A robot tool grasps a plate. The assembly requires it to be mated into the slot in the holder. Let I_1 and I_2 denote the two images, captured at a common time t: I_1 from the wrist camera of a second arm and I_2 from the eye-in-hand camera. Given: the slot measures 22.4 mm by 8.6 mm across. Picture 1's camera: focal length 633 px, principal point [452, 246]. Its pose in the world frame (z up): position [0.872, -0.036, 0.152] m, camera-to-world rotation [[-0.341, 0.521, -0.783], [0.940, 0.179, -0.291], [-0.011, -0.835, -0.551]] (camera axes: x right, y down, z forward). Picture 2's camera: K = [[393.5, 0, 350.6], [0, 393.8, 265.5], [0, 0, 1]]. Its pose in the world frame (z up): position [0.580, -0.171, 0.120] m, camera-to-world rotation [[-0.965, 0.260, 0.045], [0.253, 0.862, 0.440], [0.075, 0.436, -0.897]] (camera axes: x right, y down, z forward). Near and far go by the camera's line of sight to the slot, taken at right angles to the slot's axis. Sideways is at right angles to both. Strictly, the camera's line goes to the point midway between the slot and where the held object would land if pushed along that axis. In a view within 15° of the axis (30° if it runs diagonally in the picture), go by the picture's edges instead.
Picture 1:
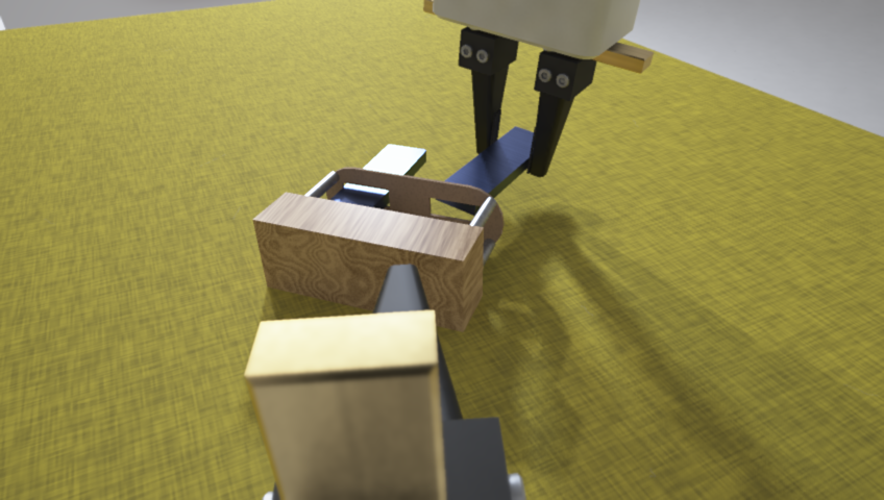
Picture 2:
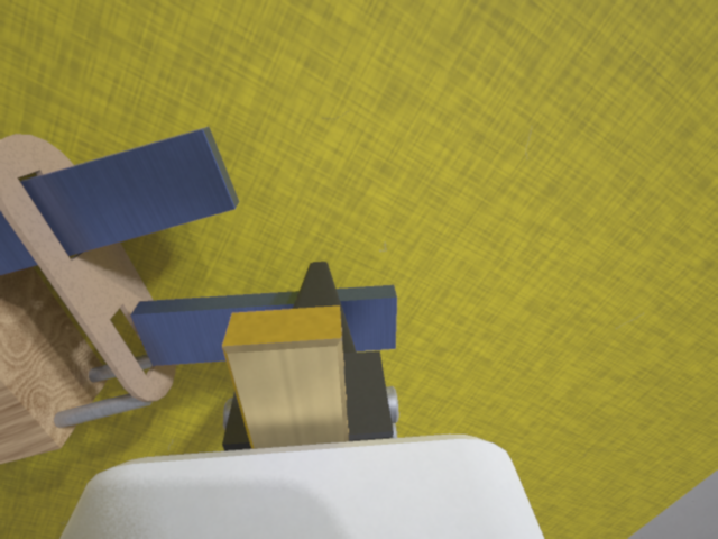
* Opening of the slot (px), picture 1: [455, 209]
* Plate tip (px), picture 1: [454, 201]
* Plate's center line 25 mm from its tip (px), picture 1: [483, 177]
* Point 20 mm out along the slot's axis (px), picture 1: [470, 187]
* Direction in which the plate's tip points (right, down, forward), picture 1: [-0.53, 0.49, -0.69]
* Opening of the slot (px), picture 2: [135, 341]
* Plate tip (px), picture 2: [145, 334]
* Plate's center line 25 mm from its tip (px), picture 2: [230, 328]
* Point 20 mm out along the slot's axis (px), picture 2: [198, 324]
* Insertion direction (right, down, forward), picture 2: [-0.96, 0.26, 0.05]
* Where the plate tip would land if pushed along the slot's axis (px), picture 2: [131, 338]
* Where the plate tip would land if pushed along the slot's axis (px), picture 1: [451, 206]
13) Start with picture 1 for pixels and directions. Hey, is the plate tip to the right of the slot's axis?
No
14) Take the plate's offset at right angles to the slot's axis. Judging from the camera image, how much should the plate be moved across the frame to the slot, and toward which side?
2.0 mm toward the right
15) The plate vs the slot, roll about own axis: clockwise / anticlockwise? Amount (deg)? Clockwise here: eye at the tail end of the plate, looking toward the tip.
7° anticlockwise
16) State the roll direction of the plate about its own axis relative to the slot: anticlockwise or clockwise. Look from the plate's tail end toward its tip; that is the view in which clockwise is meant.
Anticlockwise
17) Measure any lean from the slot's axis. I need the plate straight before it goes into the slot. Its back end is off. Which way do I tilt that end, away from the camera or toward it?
Away from the camera.
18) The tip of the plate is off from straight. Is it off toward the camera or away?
away
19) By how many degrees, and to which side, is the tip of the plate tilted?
10° to the left
